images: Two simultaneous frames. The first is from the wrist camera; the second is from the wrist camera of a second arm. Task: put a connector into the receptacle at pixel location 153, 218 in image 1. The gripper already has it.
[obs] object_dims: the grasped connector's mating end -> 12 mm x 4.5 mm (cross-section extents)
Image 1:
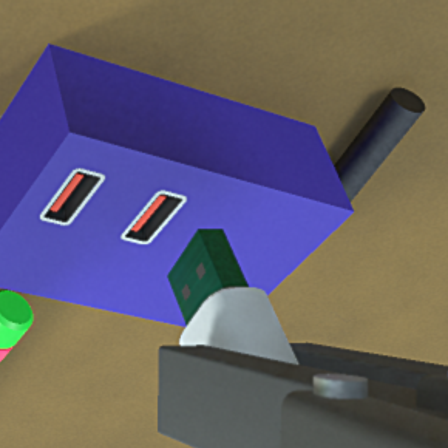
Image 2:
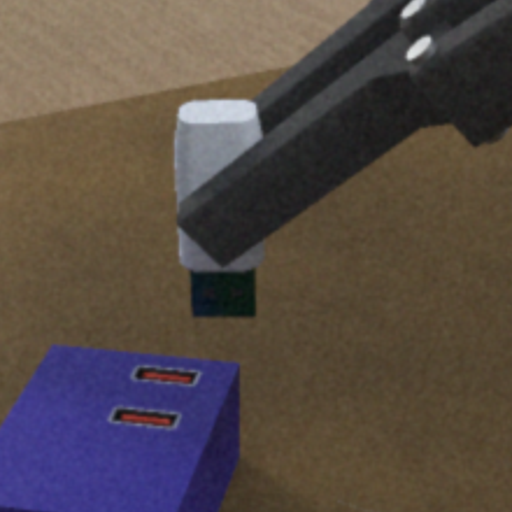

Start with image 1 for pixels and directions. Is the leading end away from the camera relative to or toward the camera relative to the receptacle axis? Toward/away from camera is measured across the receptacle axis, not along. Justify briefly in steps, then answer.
Image 1: leading end at (194, 252), receptacle at (153, 218)
Image 2: leading end at (224, 311), receptacle at (144, 417)
Let g be the gap along the axis, d the offset away from image 1's camera, and s the offset to the right in image 1
s ≈ 4.8 mm
In image 1 it looks 6.7 mm out along the axis: 0.78 g + 0.63 d - 0.01 s = 6.7
In image 2 it looks 19.6 mm out along the axis: 0.85 g - 0.24 d - 0.46 s = 19.6
Solving: g = 21.3 mm, d = -15.6 mm
So: Toward
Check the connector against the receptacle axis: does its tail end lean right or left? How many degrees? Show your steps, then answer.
Leading end at (194, 252)
10 mm back along its center line: (216, 305)
If it were straight, that would be at (210, 304)
The difference has a component of 5.6 px right
At about 6.89 px/mm, that's 5.6 / 6.89 = 0.8 mm
Its tail end leans asin(0.8 / 10) = 5° that way, so its leading end points left
So: 5° right
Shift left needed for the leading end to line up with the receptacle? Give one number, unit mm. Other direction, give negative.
4.8
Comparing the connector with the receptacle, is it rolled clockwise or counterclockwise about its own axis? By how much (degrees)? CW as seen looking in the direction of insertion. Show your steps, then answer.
Across its leading end, its midline runs from (181, 252) to (206, 252)
Matched to the receptacle, that would run from (182, 250) to (205, 253)
So it's rolled about 10° counterclockwise
So: 10° counterclockwise
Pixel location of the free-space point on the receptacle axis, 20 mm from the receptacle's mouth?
(179, 308)
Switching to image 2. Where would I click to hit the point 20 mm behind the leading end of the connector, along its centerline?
(221, 220)
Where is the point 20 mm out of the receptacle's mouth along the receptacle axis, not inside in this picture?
(141, 327)
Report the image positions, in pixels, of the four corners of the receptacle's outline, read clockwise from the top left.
(117, 408), (178, 414), (172, 427), (110, 420)
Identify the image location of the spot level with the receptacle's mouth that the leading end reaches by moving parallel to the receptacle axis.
(224, 407)
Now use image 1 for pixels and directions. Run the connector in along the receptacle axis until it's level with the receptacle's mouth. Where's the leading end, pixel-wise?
(163, 155)
